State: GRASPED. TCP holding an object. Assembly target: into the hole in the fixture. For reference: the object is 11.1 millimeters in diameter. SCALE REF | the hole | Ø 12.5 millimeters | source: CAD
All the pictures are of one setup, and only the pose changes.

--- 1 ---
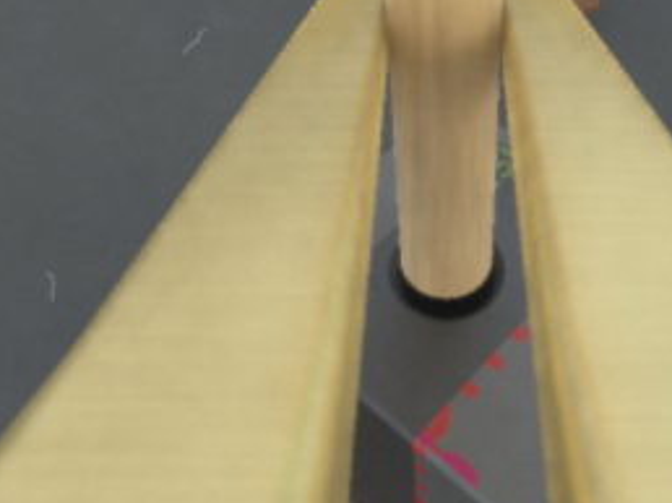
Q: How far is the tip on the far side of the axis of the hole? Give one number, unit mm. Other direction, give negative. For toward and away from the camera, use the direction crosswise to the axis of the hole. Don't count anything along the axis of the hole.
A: 0.0
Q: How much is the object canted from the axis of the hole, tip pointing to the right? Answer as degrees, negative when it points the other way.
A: 0
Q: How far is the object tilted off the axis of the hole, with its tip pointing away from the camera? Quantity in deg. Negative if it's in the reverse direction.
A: 0

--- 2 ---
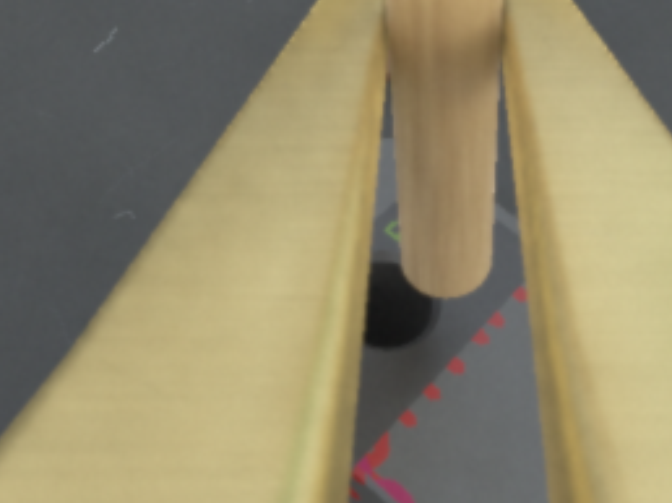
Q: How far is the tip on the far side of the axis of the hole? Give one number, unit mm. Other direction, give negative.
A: 1.2
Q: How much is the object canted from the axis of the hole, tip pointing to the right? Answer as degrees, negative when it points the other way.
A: 9

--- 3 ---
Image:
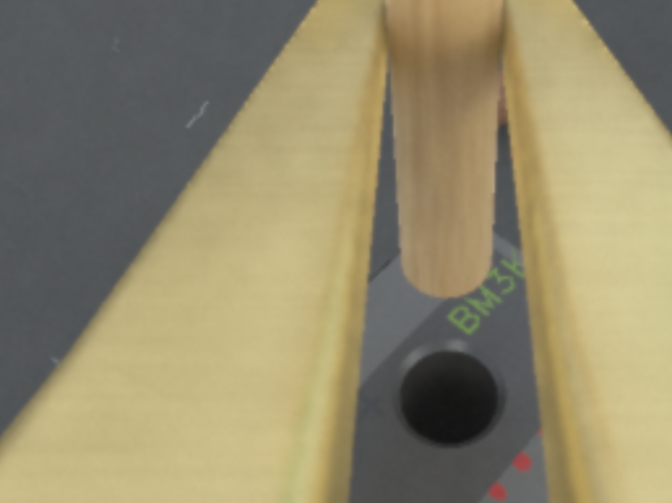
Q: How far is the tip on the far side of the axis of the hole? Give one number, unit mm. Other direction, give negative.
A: 9.5
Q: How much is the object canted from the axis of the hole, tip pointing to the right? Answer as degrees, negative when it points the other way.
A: 0
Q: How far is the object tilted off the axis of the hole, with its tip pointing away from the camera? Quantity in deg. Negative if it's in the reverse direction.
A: 0
